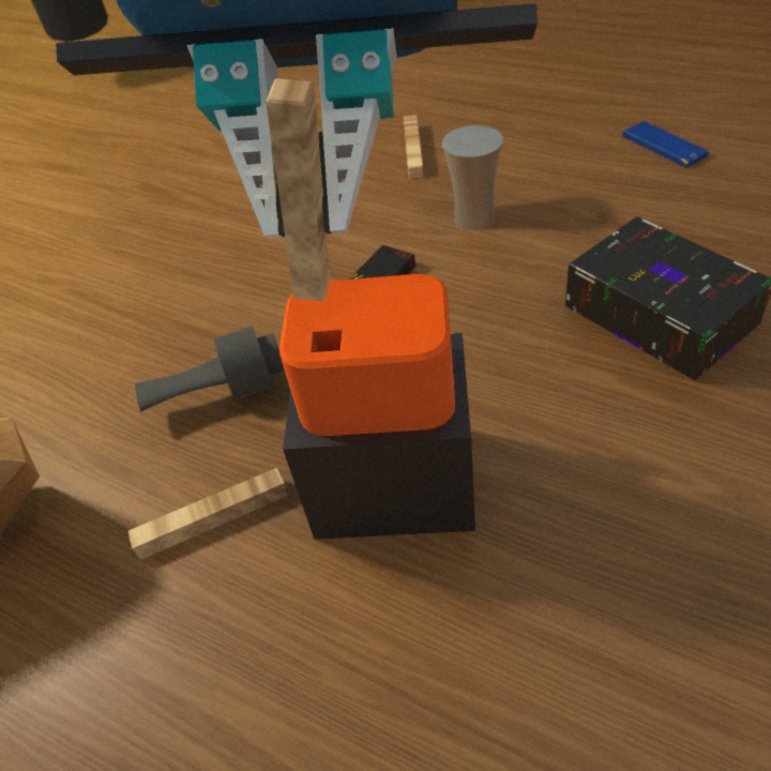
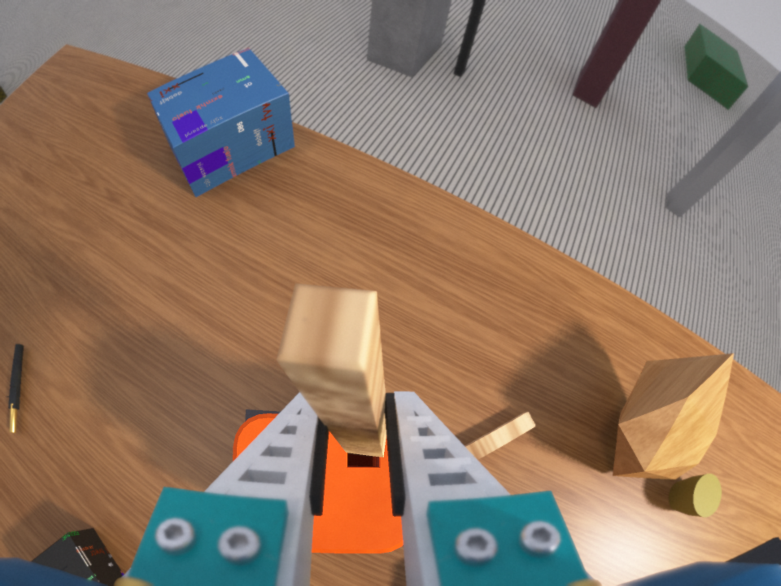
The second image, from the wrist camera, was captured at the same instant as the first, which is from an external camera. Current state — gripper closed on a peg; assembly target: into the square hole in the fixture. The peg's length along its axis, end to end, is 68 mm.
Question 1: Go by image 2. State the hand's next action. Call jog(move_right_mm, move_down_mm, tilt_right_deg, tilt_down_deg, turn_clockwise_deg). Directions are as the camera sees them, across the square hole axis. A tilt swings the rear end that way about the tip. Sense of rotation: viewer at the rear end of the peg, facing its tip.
jog(0.0, 3.1, 7, 7, -7)
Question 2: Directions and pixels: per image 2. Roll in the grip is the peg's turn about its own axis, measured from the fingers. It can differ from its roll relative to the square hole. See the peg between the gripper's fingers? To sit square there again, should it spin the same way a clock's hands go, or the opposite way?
It should spin the opposite way to a clock's hands, by 8°.
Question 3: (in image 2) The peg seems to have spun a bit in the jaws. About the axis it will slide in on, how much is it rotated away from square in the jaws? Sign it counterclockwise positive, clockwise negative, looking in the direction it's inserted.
-8°
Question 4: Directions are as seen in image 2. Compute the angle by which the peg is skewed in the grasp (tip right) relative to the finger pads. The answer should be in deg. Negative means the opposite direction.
+5
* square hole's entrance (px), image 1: (326, 340)
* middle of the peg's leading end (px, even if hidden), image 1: (312, 289)
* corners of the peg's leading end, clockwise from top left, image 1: (301, 279), (328, 281), (323, 301), (296, 298)
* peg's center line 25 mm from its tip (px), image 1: (305, 228)
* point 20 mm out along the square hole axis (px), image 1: (316, 295)
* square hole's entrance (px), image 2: (363, 451)
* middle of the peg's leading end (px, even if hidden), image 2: (367, 437)
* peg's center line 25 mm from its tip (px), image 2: (359, 415)
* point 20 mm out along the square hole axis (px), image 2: (366, 449)
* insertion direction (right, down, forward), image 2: [-0.10, 0.38, 0.92]
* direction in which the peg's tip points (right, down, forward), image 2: [0.01, 0.49, 0.87]
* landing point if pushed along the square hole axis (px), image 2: (363, 441)
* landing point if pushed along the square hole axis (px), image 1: (326, 347)
